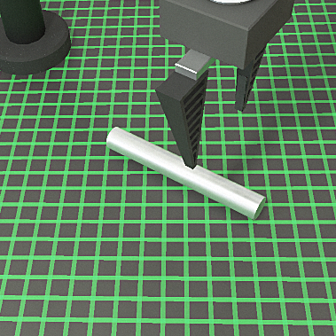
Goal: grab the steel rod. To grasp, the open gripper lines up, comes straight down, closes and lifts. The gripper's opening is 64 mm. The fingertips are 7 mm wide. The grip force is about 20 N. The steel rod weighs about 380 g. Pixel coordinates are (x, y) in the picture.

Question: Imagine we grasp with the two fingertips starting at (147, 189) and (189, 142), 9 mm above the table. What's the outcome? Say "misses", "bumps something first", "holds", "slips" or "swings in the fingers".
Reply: holds
